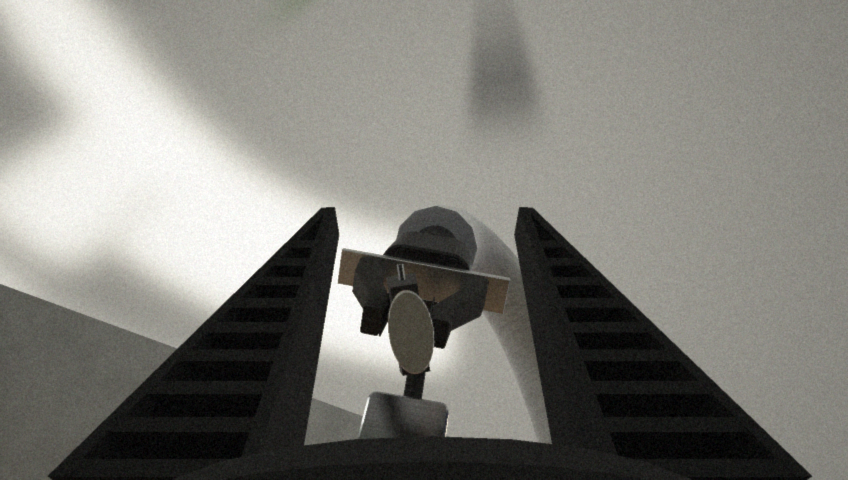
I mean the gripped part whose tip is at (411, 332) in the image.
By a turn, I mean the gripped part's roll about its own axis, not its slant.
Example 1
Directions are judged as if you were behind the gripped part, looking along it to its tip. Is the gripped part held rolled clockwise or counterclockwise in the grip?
Clockwise

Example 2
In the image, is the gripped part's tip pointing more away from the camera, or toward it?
Toward

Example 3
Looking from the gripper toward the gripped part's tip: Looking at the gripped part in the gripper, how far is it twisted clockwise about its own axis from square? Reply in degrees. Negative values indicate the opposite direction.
19.1

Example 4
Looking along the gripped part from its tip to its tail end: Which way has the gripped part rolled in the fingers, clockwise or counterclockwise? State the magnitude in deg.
19.1° counterclockwise

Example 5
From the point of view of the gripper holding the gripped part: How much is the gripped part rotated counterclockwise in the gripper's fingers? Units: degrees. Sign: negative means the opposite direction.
-19.1
